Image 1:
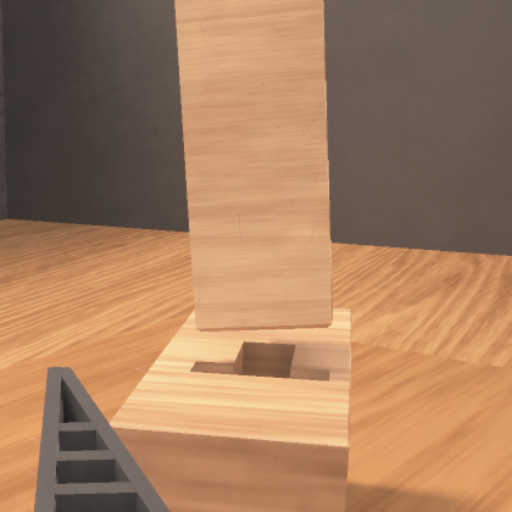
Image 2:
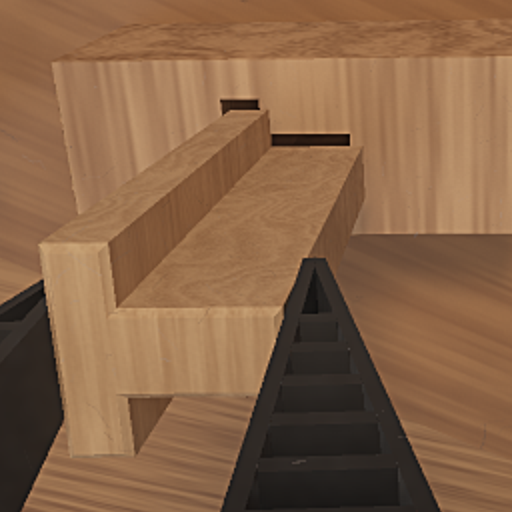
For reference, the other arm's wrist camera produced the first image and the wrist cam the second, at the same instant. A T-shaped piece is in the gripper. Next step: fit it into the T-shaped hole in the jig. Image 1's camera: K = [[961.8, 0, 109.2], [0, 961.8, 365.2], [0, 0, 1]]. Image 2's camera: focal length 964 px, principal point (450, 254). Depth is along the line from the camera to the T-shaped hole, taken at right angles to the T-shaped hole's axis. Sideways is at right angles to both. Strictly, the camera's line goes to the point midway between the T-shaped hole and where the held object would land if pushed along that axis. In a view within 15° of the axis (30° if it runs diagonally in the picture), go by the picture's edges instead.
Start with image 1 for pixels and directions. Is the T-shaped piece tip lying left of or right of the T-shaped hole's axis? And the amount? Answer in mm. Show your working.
Tip at (268, 317), T-shaped hole at (264, 358)
Gap along the axis ≈ 10.4 mm
Pushed straight in, it lands at (266, 354)
Its miss has a component of 2.5 px right
Scale that way ≈ 3.67 px/mm
Offset = 2.5 / 3.67 = 0.7 mm
=> Right, 0.7 mm

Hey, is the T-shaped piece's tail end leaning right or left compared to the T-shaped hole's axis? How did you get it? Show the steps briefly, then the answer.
Tip at (268, 317)
50 mm back along its center line: (260, 131)
If it were straight, that would be at (277, 130)
The difference has a component of 17.5 px left
At about 3.86 px/mm, that's 17.5 / 3.86 = 4.5 mm
Its tail end leans asin(4.5 / 50) = 5° that way, so its tip points right
=> Left

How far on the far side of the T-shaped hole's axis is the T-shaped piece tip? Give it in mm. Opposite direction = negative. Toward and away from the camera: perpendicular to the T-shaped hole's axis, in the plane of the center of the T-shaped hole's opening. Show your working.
Image 1: tip at (268, 317), T-shaped hole at (264, 358)
Image 2: tip at (300, 172), T-shaped hole at (288, 159)
Let g be the gap along the axis, d the offset away from image 1's camera, and s the offset to the right in image 1
s ≈ 0.7 mm
In image 1 it looks 11.4 mm out along the axis: 0.97 g + 0.26 d = 11.4
In image 2 it looks 4.4 mm across the axis (right is positive): 0.78 d + 0.63 s = 4.4
Solving: g = 10.4 mm, d = 5.1 mm
=> 5.1

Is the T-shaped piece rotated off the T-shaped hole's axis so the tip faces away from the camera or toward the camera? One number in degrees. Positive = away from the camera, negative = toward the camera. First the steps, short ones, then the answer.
If it were straight, the T-shaped piece would be seen about 77° from end-on
It's seen about 79° from end-on
Its tail end leans 79 - 77 = 2° away from the camera, so its tip points toward the camera
=> -2
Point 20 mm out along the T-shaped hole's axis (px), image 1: (267, 286)
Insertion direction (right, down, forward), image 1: [0.00, 0.96, 0.27]
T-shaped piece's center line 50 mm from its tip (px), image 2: (265, 220)
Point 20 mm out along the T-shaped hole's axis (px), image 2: (275, 182)
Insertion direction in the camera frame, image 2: [0.03, -0.39, 0.92]
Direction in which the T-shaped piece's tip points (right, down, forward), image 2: [0.01, -0.30, 0.95]
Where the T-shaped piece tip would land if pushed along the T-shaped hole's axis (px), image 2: (306, 160)
